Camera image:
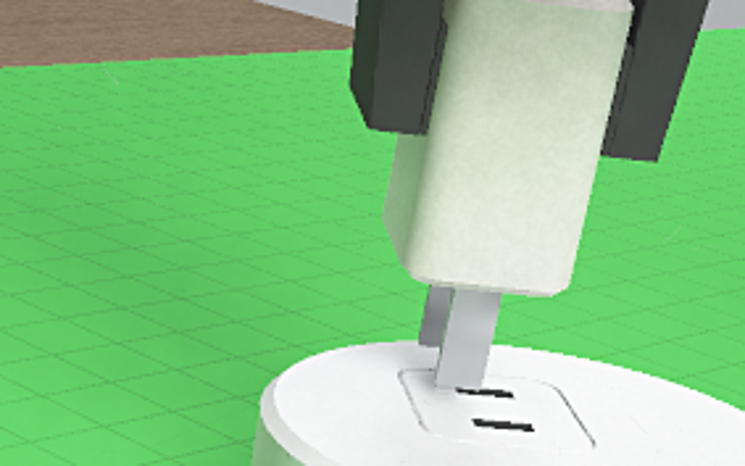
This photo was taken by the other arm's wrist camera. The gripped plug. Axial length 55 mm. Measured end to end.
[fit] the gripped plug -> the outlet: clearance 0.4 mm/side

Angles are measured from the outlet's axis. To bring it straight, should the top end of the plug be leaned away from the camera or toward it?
Lean it 5.9 degrees away from the camera.
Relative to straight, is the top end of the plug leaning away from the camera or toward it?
It leans 5.9 degrees toward the camera.
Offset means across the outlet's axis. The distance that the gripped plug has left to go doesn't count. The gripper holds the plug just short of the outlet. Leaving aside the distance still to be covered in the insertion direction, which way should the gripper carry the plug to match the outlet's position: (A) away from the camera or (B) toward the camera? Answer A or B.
B
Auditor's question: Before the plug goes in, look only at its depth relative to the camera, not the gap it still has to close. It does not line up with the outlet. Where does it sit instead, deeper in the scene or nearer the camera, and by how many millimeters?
Deeper in the scene, 8 mm
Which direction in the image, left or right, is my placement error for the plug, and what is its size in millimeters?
Left, 7 mm
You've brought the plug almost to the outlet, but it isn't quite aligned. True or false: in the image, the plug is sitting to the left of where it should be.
True
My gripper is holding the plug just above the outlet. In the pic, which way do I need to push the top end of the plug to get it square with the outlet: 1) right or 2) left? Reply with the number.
2
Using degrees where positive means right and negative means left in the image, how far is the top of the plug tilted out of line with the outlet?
2.4°
